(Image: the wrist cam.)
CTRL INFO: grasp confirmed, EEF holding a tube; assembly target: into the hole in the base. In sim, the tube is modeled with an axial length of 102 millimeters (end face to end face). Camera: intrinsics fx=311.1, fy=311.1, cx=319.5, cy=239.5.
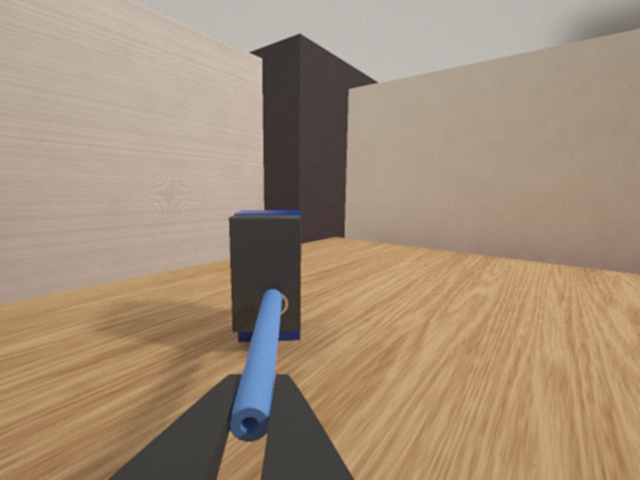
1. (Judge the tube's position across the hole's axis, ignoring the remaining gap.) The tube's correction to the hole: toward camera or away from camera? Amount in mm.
Away from camera, 6 mm.

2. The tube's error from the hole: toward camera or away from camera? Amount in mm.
Toward camera, 6 mm.

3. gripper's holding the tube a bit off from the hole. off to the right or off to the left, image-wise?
to the left

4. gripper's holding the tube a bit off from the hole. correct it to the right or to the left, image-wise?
to the right

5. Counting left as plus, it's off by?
3 mm
